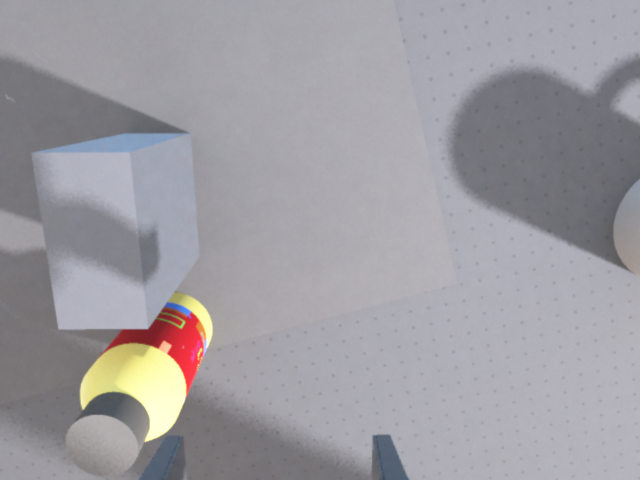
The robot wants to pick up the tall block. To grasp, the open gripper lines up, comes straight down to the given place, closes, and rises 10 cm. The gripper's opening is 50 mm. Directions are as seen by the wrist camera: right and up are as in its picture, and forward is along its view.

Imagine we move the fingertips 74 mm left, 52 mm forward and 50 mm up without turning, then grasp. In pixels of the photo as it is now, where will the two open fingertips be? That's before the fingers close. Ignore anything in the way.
(21, 264) and (157, 264)

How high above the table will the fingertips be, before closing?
96 mm

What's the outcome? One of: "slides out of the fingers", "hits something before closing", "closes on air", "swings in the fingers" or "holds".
closes on air

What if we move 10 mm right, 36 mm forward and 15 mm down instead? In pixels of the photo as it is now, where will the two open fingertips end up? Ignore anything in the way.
(244, 459) and (392, 459)

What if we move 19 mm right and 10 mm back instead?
(252, 477) and (453, 476)

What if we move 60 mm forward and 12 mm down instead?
(226, 424) and (356, 423)

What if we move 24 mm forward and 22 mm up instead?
(205, 356) and (364, 356)
